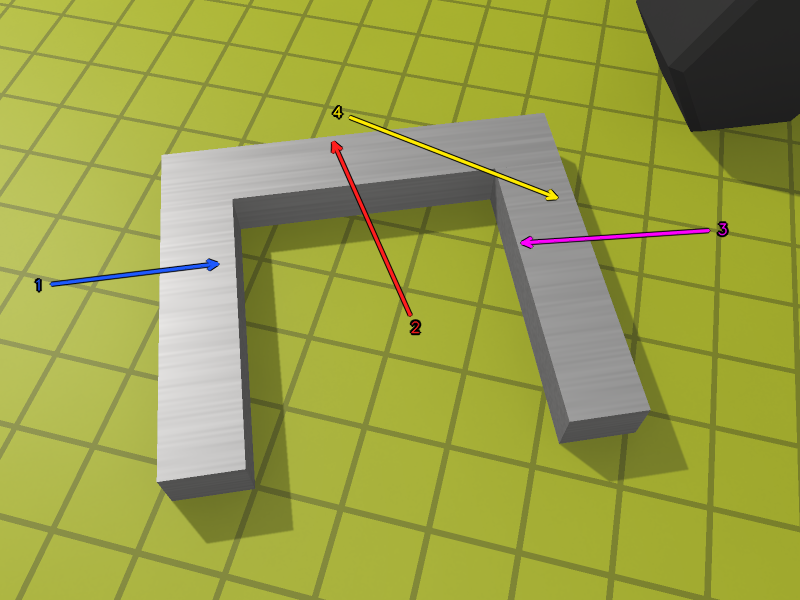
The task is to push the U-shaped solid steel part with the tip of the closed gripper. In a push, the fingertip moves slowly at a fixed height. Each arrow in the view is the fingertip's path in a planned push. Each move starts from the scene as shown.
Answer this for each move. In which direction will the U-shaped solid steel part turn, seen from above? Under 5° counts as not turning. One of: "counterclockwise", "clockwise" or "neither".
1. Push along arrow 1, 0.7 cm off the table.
neither
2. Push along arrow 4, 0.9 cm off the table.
clockwise
